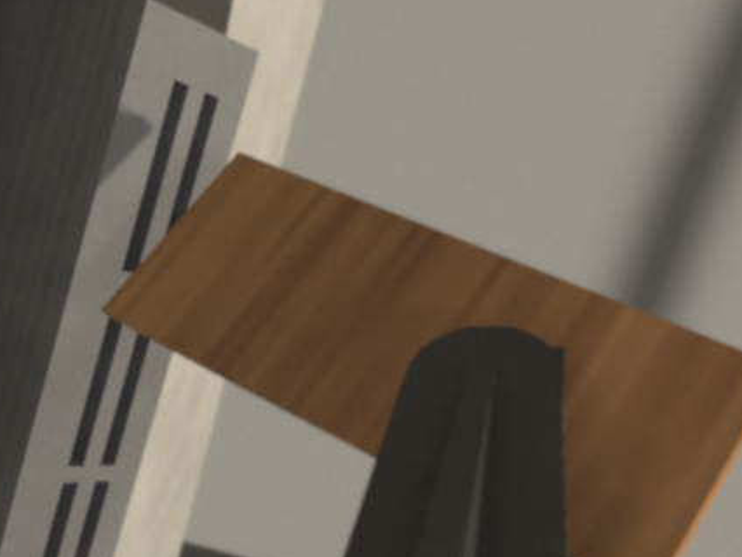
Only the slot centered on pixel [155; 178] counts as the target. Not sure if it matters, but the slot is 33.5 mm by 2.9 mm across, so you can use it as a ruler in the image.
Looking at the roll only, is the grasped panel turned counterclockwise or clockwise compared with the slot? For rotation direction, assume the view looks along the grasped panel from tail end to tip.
clockwise
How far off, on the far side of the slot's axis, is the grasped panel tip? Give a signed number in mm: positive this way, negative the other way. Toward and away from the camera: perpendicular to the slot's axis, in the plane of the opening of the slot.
-5.8
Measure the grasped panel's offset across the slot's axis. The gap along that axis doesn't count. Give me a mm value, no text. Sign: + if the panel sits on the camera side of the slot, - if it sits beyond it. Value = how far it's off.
5.8
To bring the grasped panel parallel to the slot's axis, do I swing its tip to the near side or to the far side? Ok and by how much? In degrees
3 degrees to the far side
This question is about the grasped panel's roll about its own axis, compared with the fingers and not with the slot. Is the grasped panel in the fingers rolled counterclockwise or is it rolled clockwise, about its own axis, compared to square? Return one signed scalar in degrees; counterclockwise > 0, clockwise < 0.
20
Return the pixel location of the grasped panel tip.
[176, 232]
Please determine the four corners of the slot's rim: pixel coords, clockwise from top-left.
[174, 79], [189, 85], [136, 273], [121, 270]
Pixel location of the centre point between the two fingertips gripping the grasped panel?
[496, 380]
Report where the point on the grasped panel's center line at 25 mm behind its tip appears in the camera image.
[289, 284]
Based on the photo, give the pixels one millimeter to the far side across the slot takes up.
5.5
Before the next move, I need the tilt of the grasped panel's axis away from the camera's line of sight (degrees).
41
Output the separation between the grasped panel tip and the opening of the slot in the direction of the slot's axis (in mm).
17.3
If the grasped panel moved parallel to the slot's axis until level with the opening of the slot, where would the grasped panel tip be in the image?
[110, 202]
